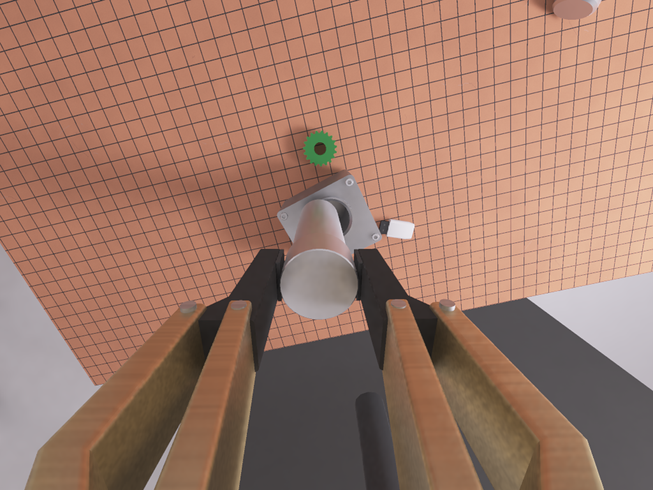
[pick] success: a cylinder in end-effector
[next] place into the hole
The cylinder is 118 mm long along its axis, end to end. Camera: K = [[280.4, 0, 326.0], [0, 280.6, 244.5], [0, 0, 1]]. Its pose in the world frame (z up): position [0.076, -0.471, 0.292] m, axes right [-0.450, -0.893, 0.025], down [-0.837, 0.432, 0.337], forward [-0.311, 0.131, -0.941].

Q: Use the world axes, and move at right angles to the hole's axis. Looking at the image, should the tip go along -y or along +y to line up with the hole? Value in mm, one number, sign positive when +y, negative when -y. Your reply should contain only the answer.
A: -7.1
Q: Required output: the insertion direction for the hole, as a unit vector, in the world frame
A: [0.00, 0.00, -1.00]
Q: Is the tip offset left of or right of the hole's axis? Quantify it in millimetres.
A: left, 10.0 mm
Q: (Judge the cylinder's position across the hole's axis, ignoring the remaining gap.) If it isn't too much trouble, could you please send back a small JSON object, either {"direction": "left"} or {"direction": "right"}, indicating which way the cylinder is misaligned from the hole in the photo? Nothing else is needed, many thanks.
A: {"direction": "left"}
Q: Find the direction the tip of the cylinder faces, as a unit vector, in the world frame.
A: [0.01, 0.00, -1.00]
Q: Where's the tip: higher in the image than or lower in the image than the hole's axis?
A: higher
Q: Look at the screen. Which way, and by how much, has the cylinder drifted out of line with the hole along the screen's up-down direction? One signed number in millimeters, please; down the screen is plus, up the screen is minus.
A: -4.0 mm
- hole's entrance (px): (330, 220)
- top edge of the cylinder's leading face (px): (318, 201)
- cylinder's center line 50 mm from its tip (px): (319, 236)
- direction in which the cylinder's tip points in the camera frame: [-0.03, -0.34, 0.94]
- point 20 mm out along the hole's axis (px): (331, 226)
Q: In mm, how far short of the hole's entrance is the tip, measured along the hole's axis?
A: Hard to tell from nearly end-on: roughly 0 to 12 mm. A side view would settle it.
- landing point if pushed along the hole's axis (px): (319, 215)
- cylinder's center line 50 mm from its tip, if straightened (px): (319, 236)
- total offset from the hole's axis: 10.8 mm
